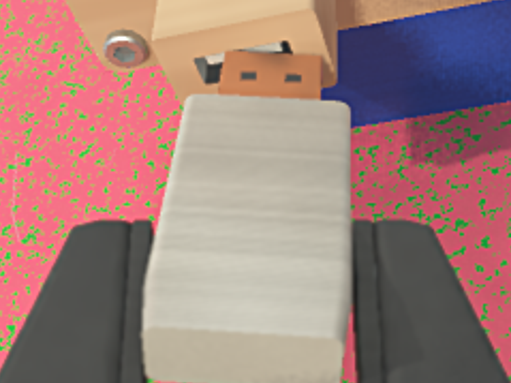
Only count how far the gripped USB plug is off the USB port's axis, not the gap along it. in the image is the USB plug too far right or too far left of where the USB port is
too far right
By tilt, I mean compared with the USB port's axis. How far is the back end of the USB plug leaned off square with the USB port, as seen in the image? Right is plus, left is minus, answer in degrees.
-2.2°
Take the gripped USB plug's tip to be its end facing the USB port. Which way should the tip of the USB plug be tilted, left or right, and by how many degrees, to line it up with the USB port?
Left, 2.2 degrees
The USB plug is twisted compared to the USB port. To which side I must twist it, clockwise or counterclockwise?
Counterclockwise
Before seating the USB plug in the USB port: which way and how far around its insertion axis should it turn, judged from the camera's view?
counterclockwise 17.0°
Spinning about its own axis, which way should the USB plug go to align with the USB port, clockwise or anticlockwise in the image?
It should go anticlockwise.
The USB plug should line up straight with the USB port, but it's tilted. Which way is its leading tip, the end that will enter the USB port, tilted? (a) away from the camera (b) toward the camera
a
